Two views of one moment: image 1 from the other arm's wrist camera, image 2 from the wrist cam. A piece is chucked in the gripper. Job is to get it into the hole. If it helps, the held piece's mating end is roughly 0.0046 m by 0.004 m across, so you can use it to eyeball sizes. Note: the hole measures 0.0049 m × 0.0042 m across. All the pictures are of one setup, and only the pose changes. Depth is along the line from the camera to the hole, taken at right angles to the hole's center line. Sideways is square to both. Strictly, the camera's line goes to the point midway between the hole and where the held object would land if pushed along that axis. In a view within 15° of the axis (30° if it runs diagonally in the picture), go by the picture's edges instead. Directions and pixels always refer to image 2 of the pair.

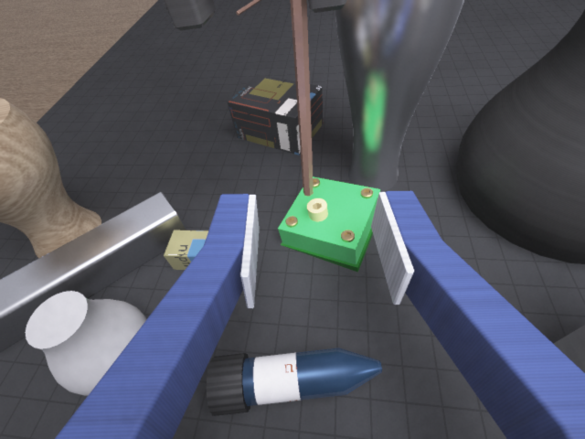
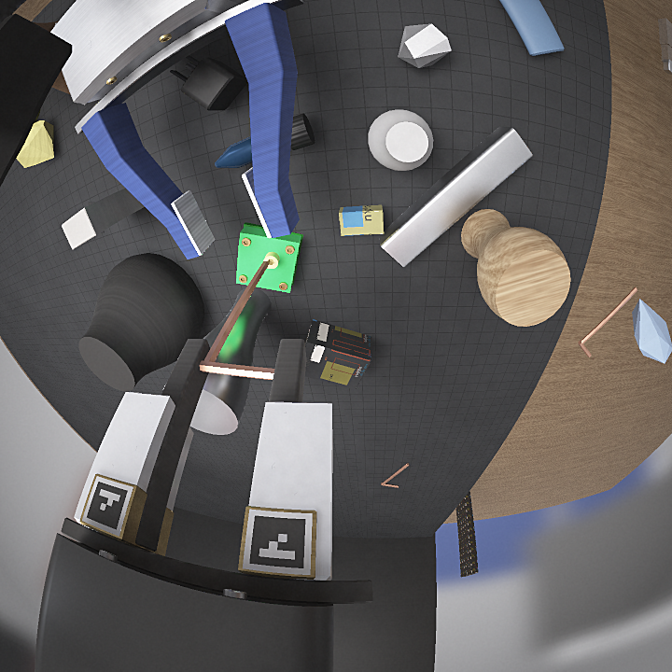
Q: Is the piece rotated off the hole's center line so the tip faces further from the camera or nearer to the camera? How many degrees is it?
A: 3° nearer
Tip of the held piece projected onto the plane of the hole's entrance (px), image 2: (270, 252)
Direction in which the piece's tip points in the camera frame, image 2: [0.11, -0.66, 0.74]

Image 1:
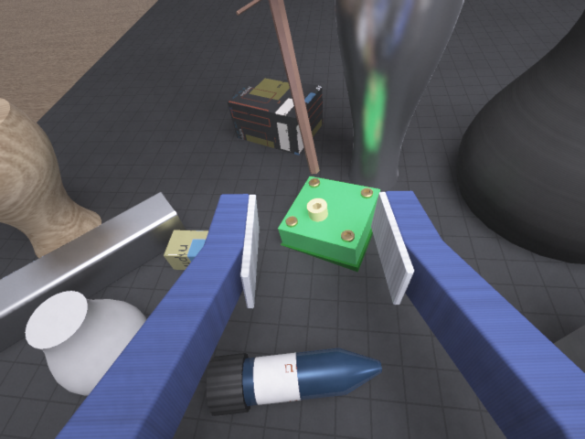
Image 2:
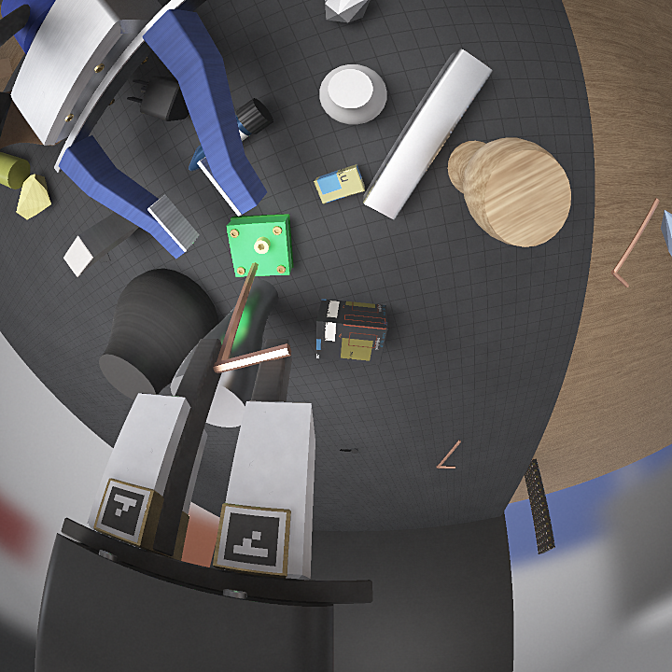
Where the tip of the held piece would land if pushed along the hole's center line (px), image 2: (261, 251)
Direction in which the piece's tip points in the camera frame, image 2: [-0.05, -0.66, 0.75]

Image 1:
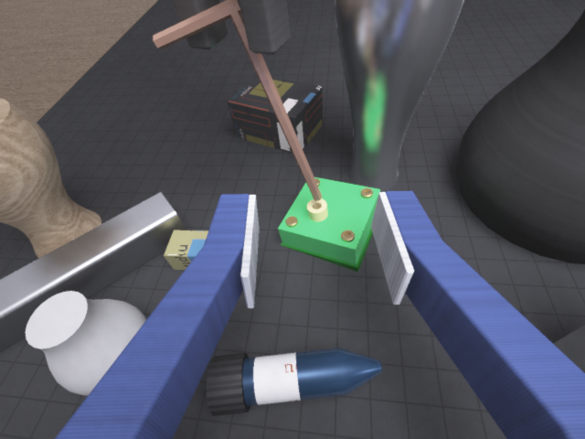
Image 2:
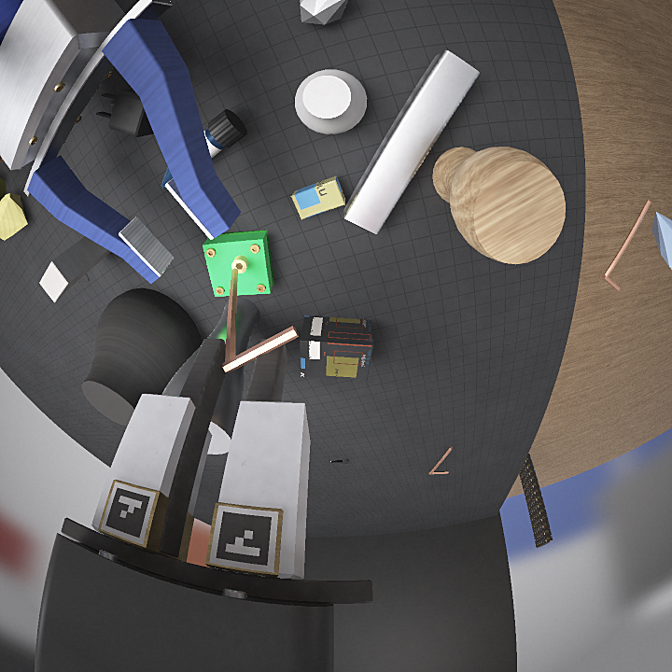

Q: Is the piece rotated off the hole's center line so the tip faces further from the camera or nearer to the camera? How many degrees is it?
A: 8° further
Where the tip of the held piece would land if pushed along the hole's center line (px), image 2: (237, 267)
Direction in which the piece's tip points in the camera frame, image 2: [-0.25, -0.61, 0.75]

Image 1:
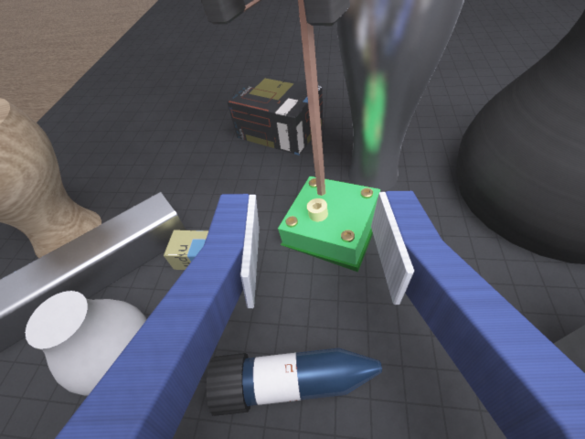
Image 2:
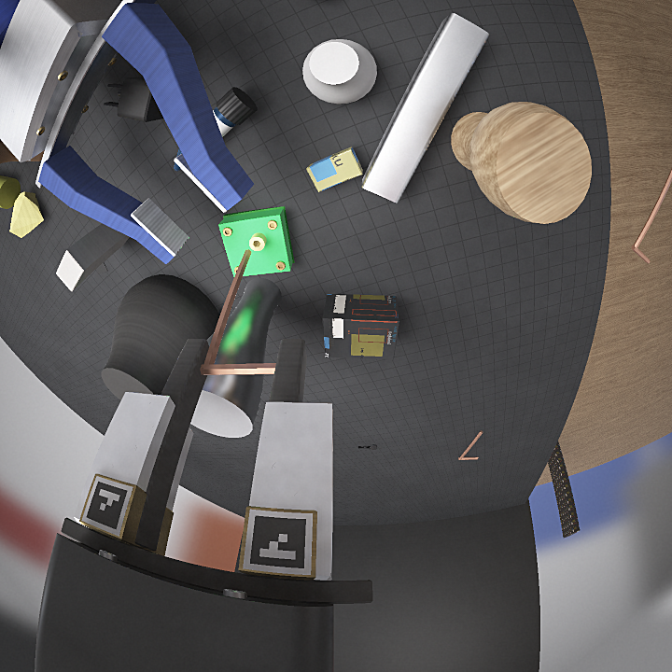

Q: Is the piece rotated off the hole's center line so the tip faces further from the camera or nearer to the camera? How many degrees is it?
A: 5° nearer
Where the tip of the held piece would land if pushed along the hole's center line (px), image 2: (251, 245)
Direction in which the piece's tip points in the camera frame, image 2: [-0.01, -0.75, 0.66]
